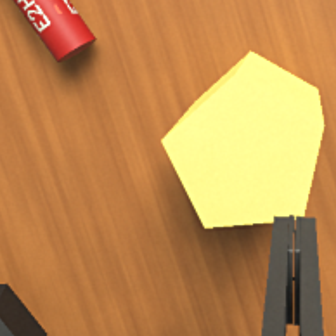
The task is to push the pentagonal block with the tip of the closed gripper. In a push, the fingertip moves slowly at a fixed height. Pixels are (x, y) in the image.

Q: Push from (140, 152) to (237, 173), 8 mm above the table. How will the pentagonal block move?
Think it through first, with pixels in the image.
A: In the image, it goes mostly right.
The center of mass is at (252, 133). Projected to the push's height, it's at (256, 121).
The push's line passes below the center of mass.
Pushing right, below the center of mass, turns it counterclockwise.
Answer: It slides, and turns counterclockwise by about 25° (seen from above).
